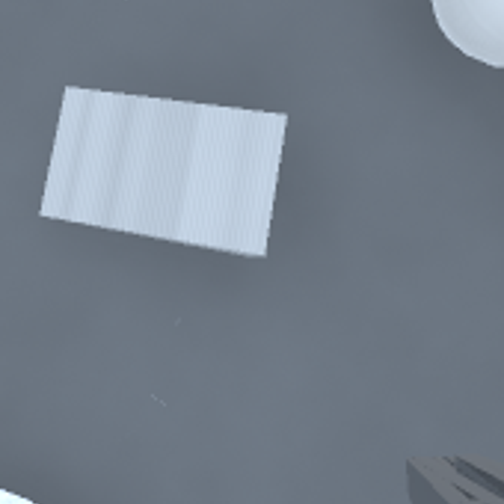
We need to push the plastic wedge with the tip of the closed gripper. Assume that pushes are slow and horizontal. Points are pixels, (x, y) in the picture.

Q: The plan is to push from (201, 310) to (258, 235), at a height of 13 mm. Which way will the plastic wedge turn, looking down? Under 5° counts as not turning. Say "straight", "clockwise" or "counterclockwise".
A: counterclockwise
